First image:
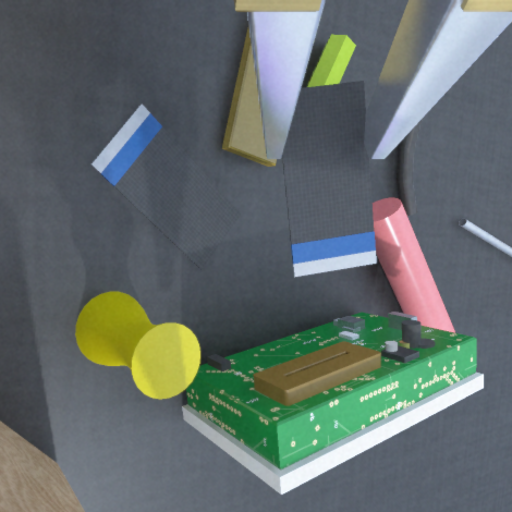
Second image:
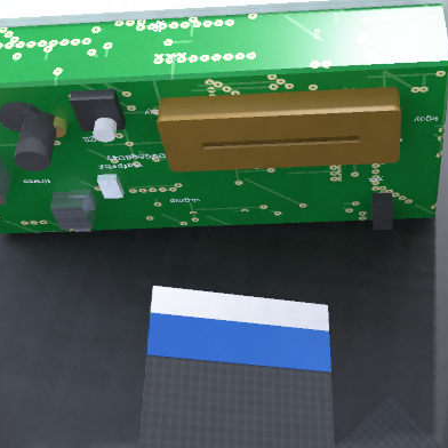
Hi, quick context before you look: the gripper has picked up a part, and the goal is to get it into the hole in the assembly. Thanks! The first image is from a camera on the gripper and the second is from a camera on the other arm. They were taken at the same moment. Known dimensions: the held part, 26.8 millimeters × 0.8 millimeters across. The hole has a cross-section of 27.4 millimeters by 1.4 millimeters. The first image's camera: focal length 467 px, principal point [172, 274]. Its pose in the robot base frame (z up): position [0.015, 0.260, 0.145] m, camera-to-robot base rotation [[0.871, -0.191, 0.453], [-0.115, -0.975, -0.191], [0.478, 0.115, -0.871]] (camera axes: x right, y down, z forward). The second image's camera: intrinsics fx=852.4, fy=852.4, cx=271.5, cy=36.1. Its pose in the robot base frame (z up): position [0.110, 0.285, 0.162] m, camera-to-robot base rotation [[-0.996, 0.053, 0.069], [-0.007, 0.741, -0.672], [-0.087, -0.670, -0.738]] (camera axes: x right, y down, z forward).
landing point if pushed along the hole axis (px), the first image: [340, 362]
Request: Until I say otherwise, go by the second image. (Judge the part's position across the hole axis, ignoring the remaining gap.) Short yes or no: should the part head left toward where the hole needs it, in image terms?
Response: No
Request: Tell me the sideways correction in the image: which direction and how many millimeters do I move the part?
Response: Right, 6 mm
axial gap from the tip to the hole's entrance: 30 mm
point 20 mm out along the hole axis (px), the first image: [314, 303]
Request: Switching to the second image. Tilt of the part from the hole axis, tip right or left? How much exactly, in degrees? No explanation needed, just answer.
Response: 1° left
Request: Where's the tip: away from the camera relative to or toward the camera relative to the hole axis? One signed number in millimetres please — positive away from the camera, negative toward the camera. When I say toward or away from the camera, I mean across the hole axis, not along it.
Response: -3
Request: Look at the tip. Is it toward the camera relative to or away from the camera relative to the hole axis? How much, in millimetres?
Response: 3 mm toward
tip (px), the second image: [241, 296]
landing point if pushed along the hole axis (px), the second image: [247, 130]
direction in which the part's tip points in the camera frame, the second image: [-0.01, -0.76, 0.65]
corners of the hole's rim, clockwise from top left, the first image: [284, 374], [346, 351], [349, 352], [287, 376]
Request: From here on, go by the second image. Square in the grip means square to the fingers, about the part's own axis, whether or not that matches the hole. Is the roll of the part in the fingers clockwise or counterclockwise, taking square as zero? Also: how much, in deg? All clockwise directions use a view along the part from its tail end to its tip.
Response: 8° counterclockwise
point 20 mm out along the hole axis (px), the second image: [280, 245]
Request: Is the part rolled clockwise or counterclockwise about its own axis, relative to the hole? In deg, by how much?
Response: 21° clockwise
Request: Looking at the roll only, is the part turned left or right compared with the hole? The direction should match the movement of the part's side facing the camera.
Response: right
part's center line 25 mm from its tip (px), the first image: [328, 188]
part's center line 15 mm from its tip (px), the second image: [240, 401]
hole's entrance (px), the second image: [280, 142]
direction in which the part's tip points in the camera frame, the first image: [0.14, 0.98, 0.17]
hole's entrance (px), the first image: [318, 363]
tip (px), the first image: [335, 269]
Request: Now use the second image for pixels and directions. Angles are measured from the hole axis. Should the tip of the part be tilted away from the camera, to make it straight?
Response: Yes
